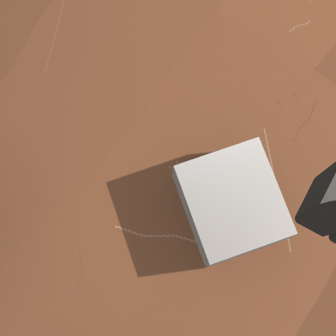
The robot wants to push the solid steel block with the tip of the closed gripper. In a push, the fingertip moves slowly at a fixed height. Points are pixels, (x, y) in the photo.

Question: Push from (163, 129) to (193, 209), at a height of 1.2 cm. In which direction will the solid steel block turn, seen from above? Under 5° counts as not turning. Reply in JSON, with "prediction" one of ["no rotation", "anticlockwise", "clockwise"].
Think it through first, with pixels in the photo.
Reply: In the photo, it goes mostly down.
The center of mass is at (231, 203).
The push's line passes left of the center of mass.
Pushing down, left of the center of mass, turns it counterclockwise.
Answer: {"prediction": "anticlockwise"}
